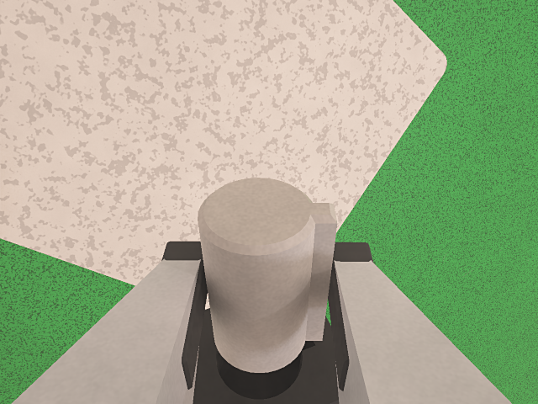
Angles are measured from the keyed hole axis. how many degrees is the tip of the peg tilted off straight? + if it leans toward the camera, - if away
+7°
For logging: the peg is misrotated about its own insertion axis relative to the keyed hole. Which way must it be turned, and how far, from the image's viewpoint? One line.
counterclockwise 23 degrees
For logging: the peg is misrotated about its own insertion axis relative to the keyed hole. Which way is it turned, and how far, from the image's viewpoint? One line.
clockwise 23 degrees
